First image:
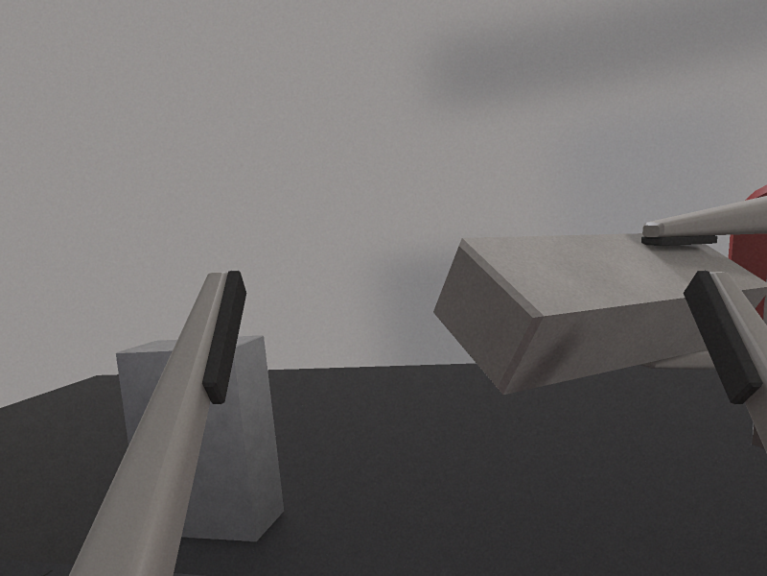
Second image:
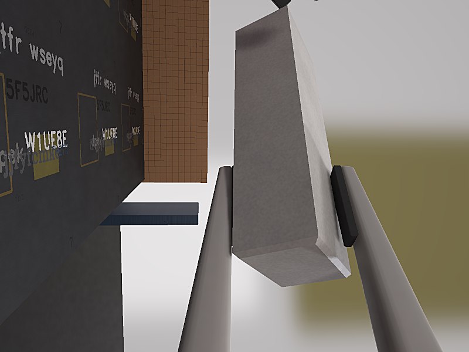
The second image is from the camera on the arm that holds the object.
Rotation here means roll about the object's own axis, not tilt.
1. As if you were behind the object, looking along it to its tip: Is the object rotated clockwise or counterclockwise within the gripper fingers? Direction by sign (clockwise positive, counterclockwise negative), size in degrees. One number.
-29
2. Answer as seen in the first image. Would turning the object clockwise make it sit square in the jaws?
No
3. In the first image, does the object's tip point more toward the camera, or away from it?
Toward
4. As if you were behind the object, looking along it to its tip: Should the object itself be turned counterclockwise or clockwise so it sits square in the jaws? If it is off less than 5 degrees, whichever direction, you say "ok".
Clockwise
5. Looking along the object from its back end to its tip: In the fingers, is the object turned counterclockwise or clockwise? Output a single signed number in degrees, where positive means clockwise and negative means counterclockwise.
-29
